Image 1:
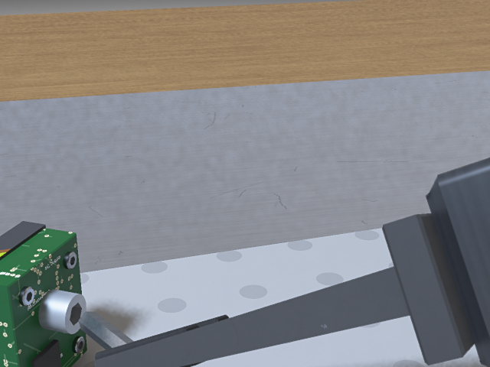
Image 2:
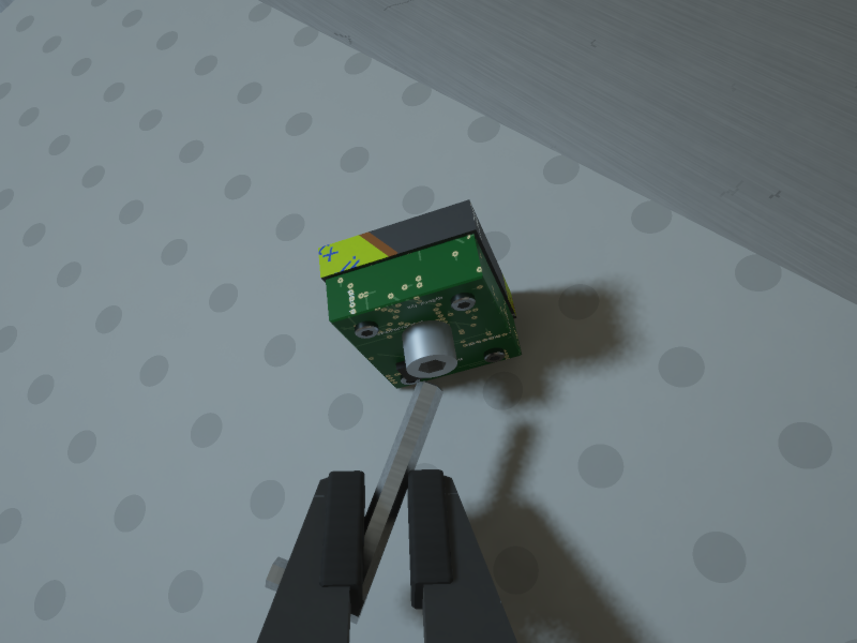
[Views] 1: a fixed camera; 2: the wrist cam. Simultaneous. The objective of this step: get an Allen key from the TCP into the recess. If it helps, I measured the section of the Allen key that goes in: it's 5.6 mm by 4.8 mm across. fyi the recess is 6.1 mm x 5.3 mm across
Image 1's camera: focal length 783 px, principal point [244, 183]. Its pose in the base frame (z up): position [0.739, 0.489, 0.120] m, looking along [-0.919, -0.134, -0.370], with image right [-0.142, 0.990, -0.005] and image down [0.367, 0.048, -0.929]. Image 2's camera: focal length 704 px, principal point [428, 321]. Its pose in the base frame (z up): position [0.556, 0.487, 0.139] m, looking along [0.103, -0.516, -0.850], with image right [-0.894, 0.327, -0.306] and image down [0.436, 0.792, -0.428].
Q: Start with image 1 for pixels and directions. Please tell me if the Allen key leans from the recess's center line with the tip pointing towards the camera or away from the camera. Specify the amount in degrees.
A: away, 25°

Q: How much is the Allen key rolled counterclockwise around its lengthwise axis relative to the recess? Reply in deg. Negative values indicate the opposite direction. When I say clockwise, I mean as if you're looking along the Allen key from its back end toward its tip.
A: -21

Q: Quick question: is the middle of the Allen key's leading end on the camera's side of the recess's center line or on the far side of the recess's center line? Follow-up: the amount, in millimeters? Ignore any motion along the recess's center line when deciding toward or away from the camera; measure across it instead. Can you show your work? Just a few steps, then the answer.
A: Image 1: tip at [87, 319], recess at [75, 314]
Image 2: tip at [430, 385], recess at [432, 366]
Let g be the gap along the axis, d the offset away from image 1's camera, and s the offset downward in image 1
s ≈ 0.9 mm
In image 1 it looks 3.1 mm out along the axis: 0.88 g + 0.48 d = 3.1
In image 2 it looks -0.8 mm across the axis (right is positive): 0.93 d - 0.37 s = -0.8
Solving: g = 3.8 mm, d = -0.5 mm
Answer: camera's side, 0.5 mm

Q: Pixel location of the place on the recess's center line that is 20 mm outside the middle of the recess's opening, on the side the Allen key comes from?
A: [146, 327]

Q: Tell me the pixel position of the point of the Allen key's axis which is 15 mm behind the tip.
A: [118, 344]

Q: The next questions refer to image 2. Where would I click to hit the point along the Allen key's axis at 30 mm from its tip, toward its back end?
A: [374, 533]

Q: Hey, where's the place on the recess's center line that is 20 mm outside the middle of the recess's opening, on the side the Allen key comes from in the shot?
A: [447, 462]

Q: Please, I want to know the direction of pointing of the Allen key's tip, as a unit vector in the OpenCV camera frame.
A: [0.35, -0.88, 0.32]

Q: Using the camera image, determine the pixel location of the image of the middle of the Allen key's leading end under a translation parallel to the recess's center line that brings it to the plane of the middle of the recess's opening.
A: [428, 368]

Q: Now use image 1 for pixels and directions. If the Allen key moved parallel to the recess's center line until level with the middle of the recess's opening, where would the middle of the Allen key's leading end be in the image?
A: [74, 317]
